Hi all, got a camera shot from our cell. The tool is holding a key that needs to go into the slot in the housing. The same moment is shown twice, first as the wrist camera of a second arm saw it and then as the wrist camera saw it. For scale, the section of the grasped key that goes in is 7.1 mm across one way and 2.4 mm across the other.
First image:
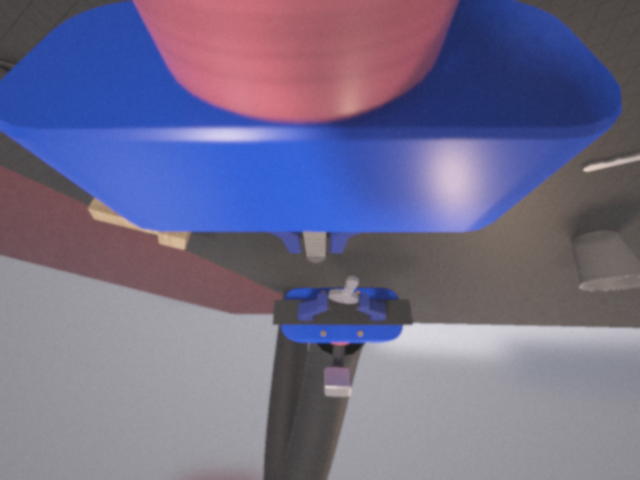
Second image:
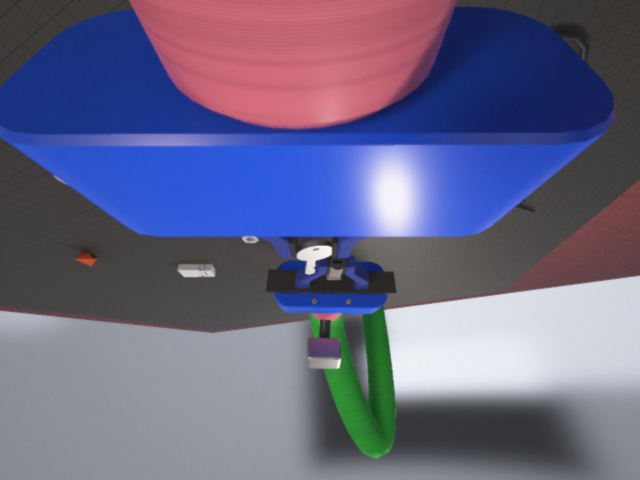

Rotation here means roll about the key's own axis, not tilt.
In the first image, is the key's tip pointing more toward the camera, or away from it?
toward

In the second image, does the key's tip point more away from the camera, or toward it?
away

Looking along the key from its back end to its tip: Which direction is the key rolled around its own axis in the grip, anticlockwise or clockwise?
anticlockwise
